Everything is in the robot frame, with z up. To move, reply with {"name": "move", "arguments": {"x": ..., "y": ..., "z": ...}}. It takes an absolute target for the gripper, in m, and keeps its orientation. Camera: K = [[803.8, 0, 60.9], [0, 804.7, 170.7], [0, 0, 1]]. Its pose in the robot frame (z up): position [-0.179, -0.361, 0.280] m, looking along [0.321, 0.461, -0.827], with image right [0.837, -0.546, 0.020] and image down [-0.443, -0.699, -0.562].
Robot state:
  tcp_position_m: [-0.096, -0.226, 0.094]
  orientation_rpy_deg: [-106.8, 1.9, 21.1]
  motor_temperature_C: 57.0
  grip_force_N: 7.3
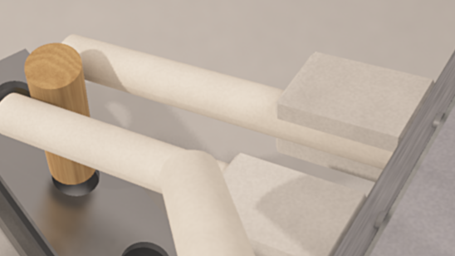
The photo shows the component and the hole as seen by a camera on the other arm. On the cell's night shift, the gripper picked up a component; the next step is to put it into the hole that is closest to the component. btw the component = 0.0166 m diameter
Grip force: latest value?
7.3 N

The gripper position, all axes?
[-0.096, -0.226, 0.094]

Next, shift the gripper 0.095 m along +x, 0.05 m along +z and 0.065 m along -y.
{"name": "move", "arguments": {"x": -0.001, "y": -0.291, "z": 0.144}}

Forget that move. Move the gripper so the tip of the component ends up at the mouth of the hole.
{"name": "move", "arguments": {"x": -0.095, "y": -0.226, "z": 0.086}}
